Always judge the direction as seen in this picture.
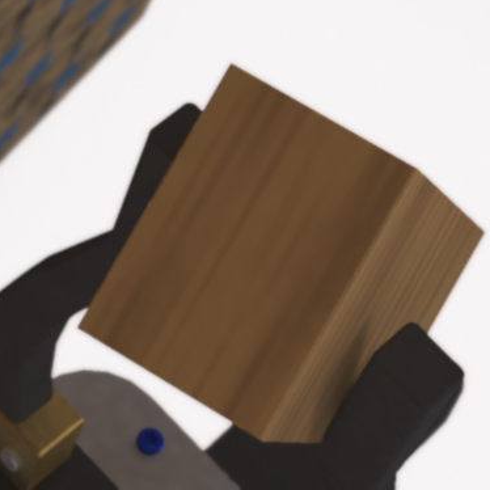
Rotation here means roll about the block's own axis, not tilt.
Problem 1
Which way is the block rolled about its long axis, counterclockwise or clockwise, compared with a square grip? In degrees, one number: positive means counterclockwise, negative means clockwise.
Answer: 14
